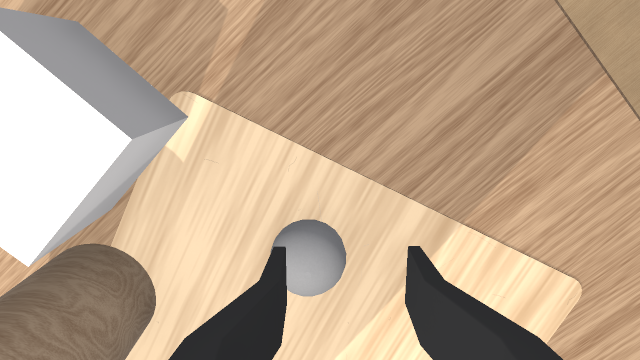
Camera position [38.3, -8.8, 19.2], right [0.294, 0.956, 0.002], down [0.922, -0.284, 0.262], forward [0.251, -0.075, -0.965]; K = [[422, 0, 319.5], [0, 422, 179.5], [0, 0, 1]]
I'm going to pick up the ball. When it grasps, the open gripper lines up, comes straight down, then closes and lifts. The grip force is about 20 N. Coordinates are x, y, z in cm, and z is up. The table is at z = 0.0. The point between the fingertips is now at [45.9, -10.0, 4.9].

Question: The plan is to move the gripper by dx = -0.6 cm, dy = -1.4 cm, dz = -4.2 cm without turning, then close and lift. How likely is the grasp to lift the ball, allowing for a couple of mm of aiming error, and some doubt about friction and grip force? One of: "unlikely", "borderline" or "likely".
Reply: likely

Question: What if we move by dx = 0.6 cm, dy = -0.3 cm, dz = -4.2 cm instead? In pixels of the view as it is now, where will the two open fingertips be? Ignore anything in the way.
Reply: [290, 245] and [385, 245]

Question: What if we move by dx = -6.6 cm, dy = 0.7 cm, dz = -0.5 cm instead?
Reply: [247, 99] and [376, 98]

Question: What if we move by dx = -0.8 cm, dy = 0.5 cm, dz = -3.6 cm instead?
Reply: [296, 219] and [396, 219]

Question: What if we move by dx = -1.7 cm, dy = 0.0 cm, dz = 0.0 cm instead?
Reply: [272, 236] and [395, 235]

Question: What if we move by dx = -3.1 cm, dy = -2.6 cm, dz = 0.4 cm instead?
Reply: [188, 223] and [315, 223]

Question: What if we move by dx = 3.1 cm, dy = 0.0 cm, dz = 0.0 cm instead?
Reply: [311, 343] and [425, 343]
